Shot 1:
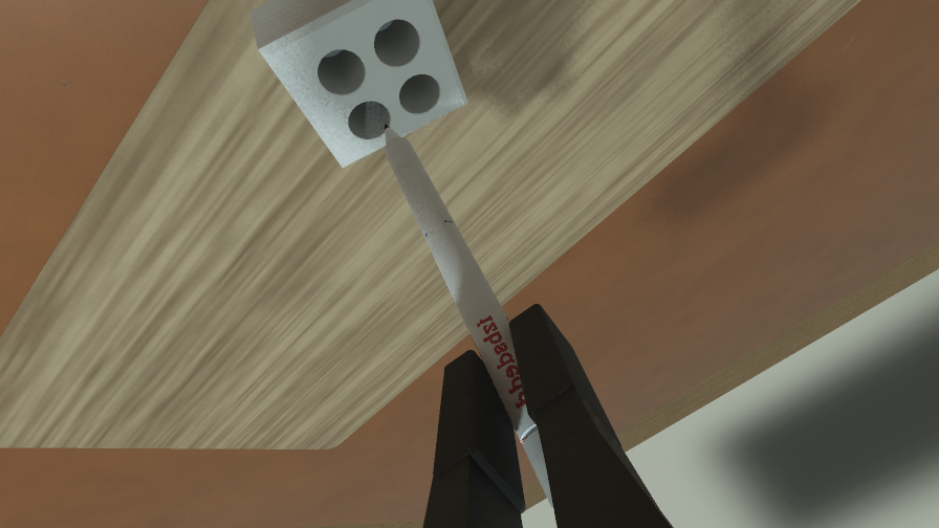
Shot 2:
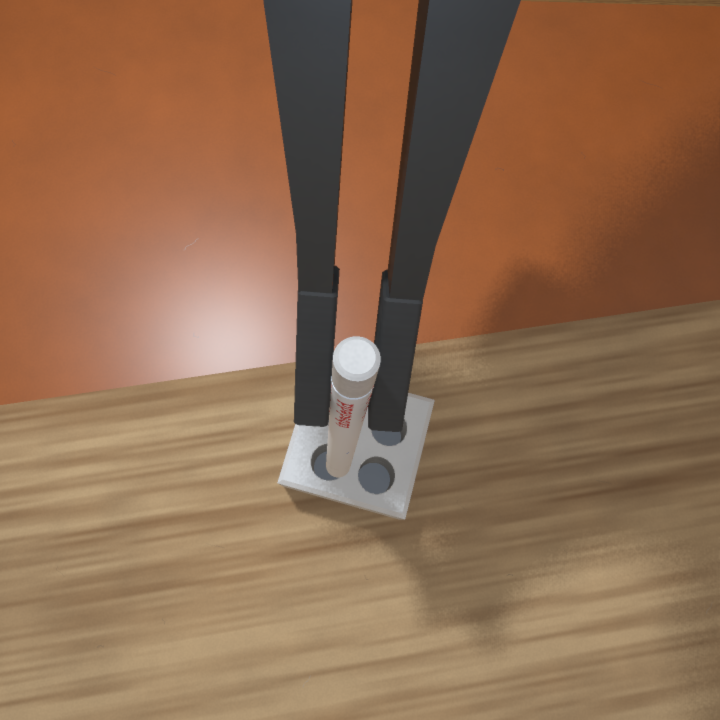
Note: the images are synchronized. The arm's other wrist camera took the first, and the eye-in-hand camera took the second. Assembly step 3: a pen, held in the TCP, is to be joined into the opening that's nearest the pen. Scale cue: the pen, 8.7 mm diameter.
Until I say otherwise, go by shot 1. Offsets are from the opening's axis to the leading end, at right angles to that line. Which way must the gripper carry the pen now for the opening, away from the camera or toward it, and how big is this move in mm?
Toward the camera, 3 mm.

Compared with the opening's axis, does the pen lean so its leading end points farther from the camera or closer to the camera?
farther

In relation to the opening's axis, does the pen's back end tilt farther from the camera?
no

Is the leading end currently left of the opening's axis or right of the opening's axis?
right

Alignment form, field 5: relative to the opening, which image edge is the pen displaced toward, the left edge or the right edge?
Right edge

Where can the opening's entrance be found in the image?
(369, 121)

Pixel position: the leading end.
(385, 125)

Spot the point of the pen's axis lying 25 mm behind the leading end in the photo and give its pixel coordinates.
(405, 163)

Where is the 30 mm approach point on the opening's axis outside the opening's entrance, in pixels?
(394, 175)

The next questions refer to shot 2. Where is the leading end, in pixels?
(336, 472)

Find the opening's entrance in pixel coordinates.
(329, 461)

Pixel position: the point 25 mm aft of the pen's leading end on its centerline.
(338, 460)

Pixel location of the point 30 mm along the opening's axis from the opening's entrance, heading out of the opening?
(327, 453)

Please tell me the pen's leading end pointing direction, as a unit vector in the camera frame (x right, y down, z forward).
[-0.06, 0.34, 0.94]

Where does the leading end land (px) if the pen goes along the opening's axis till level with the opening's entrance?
(336, 472)

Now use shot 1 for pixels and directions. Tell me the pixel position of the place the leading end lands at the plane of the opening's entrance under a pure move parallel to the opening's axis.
(384, 123)

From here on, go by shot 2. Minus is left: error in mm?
3 mm

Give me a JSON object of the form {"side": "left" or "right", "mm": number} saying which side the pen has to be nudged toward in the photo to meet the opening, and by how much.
{"side": "left", "mm": 3}
